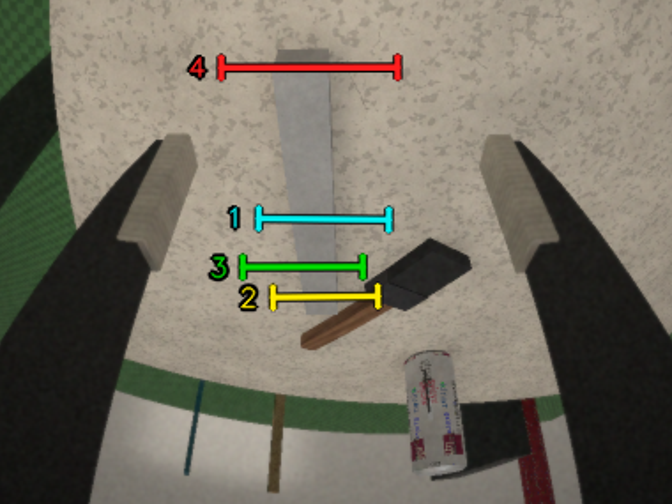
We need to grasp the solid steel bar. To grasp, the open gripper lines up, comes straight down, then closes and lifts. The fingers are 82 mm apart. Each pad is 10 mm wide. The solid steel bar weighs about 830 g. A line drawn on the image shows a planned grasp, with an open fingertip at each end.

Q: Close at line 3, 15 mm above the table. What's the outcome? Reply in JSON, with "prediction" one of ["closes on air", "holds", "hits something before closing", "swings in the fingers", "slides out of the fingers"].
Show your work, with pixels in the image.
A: Open fingertips: (242, 267) and (362, 266)
Way in: clear.
The fingers overlap it by 5 mm from their tips.
Width at the pads: 25 mm
Once gripped, the pads press on it about 5° from head-on.
Weight: about 830 g
Center of mass: (314, 217), 46 mm horizontally from the middle of where it's gripped
That's more twist than the pads can resist.
Answer: {"prediction": "swings in the fingers"}
